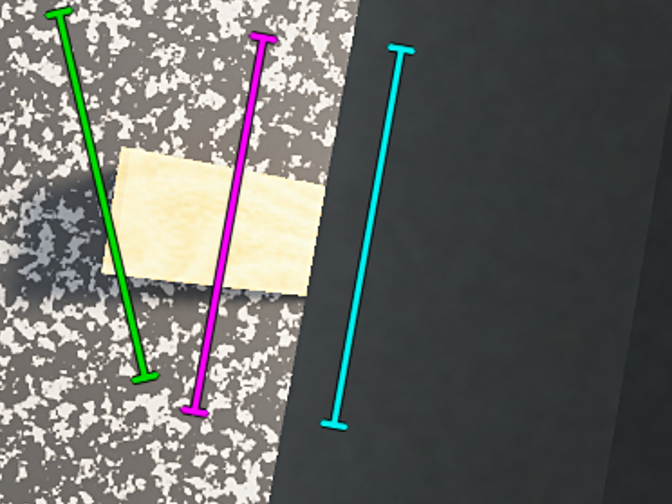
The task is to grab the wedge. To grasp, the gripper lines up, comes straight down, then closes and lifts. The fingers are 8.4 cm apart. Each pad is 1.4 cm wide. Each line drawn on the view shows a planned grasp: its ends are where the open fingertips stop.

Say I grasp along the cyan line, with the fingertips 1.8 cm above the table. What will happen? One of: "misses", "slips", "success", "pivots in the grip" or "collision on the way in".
misses
